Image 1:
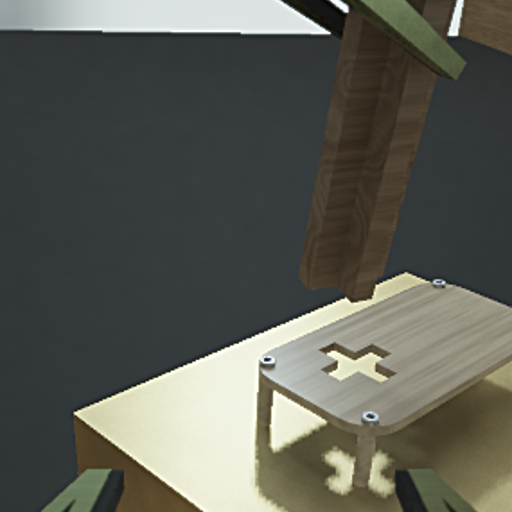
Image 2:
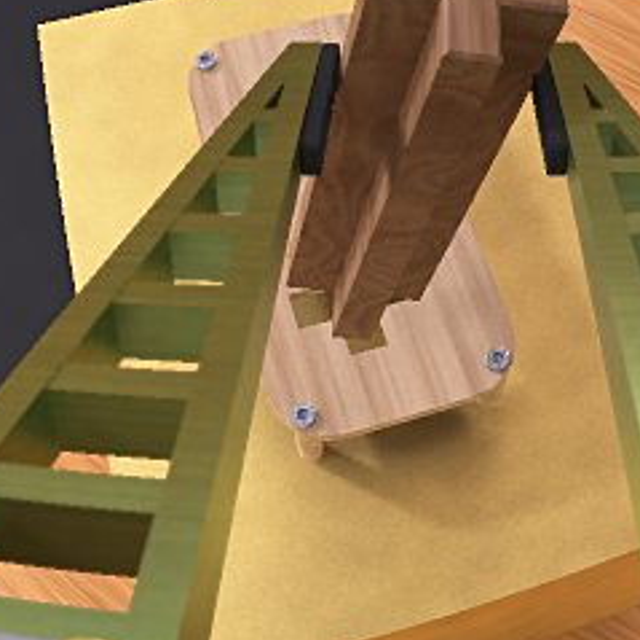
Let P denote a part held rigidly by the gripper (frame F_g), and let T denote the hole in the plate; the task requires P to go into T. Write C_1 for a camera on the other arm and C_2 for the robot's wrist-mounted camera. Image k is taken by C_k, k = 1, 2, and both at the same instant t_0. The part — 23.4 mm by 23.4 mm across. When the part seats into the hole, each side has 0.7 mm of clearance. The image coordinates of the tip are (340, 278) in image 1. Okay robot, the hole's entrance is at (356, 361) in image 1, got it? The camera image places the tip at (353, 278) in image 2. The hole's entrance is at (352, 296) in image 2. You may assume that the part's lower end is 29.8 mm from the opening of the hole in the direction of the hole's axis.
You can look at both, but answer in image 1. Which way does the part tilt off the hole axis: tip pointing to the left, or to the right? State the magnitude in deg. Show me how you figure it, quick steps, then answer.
Tip at (340, 278)
50 mm back along its center line: (380, 103)
If it were straight, that would be at (362, 90)
The difference has a component of 19.6 px to the right
At about 4.19 px/mm, that's 19.6 / 4.19 = 4.7 mm
Its tail end leans asin(4.7 / 50) = 5° that way, so its tip points to the left
=> Left, 5°
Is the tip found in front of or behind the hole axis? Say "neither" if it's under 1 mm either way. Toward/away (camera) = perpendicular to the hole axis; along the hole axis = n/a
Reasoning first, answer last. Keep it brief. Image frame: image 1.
Image 1: tip at (340, 278), hole at (356, 361)
Image 2: tip at (353, 278), hole at (352, 296)
Let g be the gap along the axis, d the offset away from image 1's camera, and s the offset to the right in image 1
s ≈ -7.8 mm
In image 1 it looks 22.3 mm out along the axis: 0.87 g + 0.49 d + 0.01 s = 22.3
In image 2 it looks 0.4 mm across the axis (right is positive): -0.76 d + 0.65 s = 0.4
Solving: g = 29.8 mm, d = -7.2 mm
=> In front
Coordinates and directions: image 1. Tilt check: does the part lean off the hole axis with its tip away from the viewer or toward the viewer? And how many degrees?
Away, 10°
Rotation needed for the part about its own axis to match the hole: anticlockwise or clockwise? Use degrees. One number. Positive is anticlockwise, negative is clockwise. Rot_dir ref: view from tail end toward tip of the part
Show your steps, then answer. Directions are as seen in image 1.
Across its tip, its midline runs from (305, 284) to (374, 272)
Matched to the hole, that would run from (313, 291) to (366, 265)
So it's rolled about 19° clockwise
=> 19
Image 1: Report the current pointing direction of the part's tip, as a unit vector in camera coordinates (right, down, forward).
[-0.12, 0.72, 0.69]
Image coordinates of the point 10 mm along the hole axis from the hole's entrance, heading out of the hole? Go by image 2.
(350, 274)
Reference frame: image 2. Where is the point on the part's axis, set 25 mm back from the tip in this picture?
(379, 212)
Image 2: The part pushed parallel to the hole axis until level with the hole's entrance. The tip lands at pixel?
(357, 344)
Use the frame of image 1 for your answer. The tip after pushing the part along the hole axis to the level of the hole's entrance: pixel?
(329, 370)
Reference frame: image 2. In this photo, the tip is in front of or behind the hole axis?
In front
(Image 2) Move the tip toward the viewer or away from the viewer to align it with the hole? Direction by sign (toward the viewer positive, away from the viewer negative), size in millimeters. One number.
-10.6
